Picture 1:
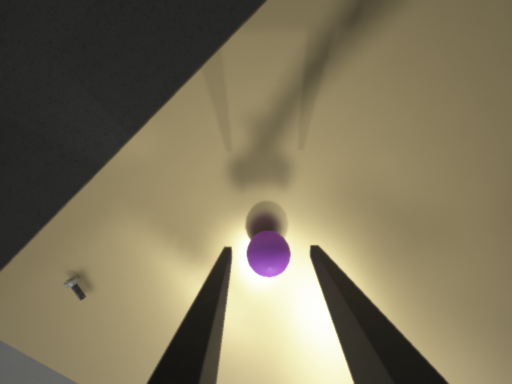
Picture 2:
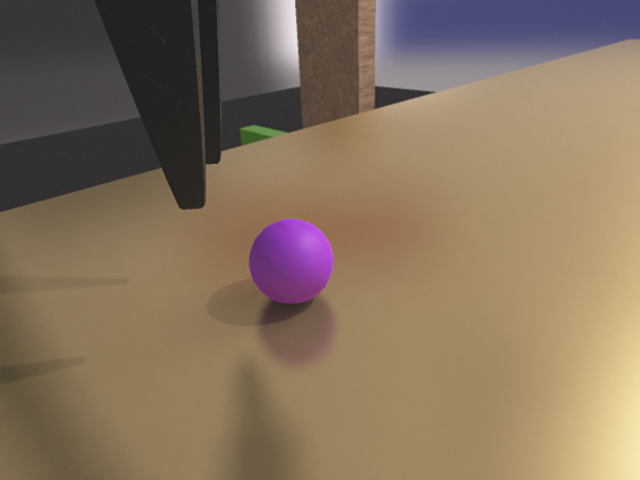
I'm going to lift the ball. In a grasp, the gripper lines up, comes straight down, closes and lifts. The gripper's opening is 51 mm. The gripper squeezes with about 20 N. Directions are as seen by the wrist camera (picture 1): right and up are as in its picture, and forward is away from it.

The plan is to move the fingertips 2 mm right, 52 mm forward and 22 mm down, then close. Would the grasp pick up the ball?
Yes.

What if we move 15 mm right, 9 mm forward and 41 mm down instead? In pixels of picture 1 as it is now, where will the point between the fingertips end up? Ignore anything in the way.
[291, 304]

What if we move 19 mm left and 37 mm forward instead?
[245, 237]
